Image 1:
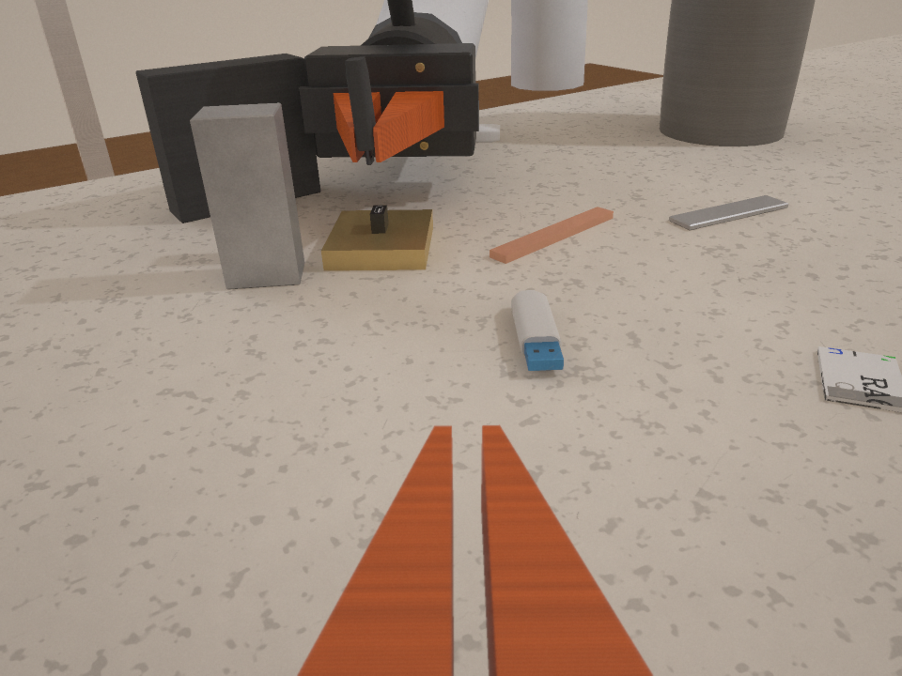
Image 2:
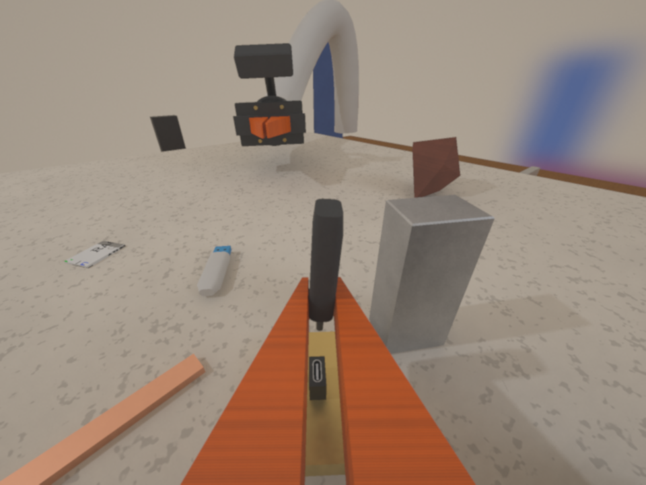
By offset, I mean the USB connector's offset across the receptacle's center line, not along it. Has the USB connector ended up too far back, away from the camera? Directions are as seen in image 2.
Yes
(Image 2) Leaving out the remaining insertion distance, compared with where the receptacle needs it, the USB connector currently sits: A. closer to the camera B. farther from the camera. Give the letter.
B
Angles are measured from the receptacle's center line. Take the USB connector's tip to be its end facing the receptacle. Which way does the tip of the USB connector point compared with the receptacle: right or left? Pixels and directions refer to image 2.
Left
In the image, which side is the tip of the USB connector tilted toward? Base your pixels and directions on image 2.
Left
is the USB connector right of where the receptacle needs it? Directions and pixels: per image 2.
yes
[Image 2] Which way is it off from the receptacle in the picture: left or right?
Right
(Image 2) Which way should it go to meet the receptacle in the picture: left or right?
Left
